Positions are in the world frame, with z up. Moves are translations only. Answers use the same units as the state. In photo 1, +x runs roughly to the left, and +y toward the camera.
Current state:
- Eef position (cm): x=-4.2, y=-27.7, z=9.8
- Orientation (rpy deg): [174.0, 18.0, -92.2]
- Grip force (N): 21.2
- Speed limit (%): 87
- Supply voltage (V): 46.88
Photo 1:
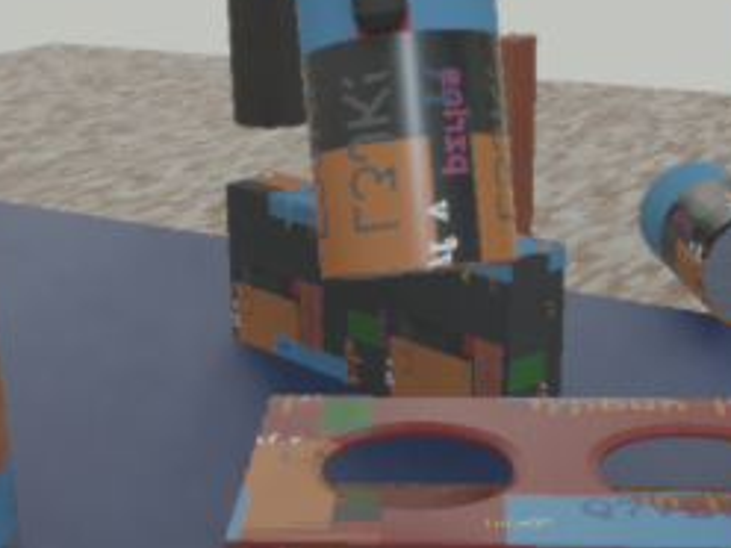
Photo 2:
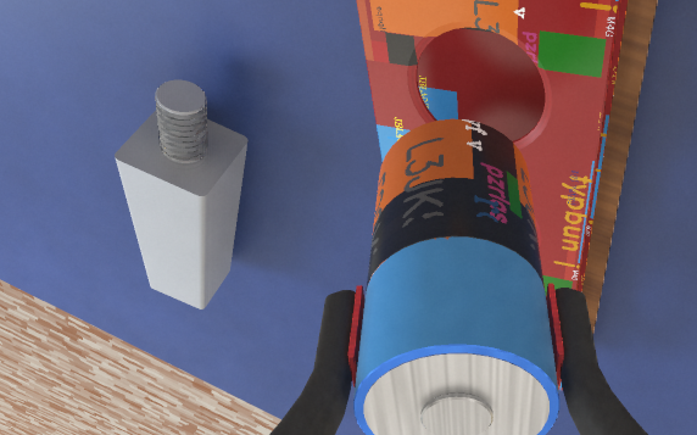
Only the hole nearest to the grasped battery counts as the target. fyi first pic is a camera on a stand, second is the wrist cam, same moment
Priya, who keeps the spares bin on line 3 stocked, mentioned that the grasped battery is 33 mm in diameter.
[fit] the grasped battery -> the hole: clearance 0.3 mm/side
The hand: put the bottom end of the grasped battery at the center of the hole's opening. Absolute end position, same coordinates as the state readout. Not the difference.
x=-4.2, y=-27.3, z=6.5

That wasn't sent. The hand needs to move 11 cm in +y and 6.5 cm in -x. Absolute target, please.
x=-10.7, y=-16.7, z=9.8
